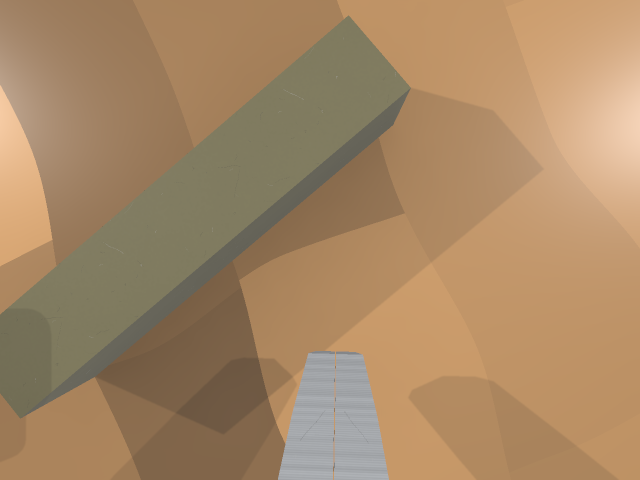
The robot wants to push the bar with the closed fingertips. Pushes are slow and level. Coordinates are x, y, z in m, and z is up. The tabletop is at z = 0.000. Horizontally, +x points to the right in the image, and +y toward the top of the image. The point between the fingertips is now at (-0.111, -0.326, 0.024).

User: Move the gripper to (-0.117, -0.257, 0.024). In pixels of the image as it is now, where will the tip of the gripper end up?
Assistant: (314, 102)

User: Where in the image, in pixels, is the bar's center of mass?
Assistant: (202, 222)

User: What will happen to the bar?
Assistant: It slides, and turns counterclockwise by about 15° (seen from above).
